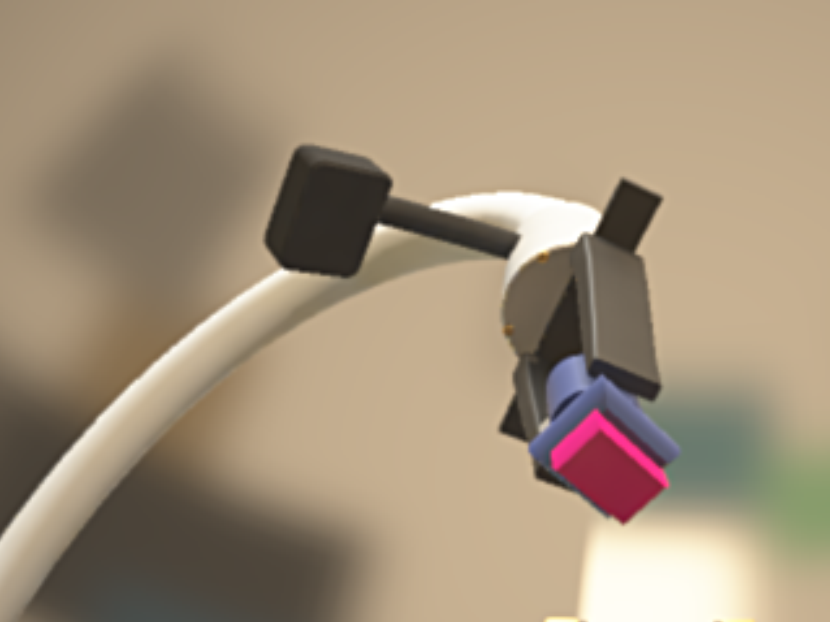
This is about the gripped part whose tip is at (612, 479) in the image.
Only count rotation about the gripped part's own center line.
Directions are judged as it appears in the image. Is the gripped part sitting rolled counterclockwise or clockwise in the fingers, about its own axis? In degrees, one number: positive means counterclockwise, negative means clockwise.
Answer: -20
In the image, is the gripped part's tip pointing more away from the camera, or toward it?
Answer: toward
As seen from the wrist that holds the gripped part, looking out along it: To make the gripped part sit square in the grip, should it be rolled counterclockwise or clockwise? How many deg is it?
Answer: clockwise, 20°
